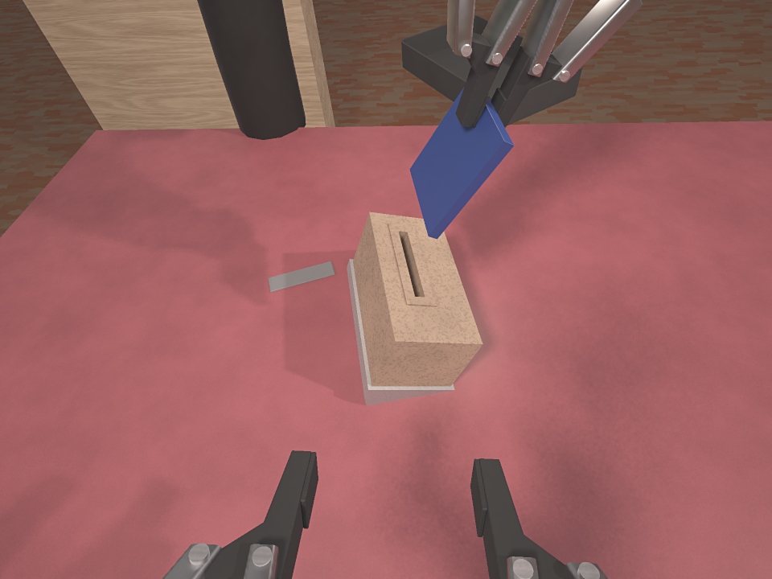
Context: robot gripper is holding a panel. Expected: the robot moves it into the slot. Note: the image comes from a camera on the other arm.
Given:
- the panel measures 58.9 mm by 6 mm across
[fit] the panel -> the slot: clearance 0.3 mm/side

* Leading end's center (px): (422, 202)
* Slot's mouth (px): (411, 261)
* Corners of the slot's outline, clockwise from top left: (398, 230), (407, 231), (425, 296), (415, 296)
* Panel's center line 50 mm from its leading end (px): (473, 132)
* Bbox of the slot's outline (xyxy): [398, 230, 425, 296]
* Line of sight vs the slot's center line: 49.3°
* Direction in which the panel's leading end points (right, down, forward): [-0.47, 0.59, 0.65]
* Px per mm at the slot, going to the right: 1.5
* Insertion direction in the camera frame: [-0.28, 0.65, 0.71]
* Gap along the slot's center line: 46.5 mm
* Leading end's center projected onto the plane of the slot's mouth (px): (398, 257)
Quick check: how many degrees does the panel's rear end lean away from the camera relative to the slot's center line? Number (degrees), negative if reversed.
3.8
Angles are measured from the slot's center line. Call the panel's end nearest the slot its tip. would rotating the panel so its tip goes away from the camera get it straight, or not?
yes
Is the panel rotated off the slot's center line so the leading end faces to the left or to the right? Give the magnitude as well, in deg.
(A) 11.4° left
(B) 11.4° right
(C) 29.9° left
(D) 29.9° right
A
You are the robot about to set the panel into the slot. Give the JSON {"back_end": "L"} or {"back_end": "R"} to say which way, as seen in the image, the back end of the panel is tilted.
{"back_end": "R"}
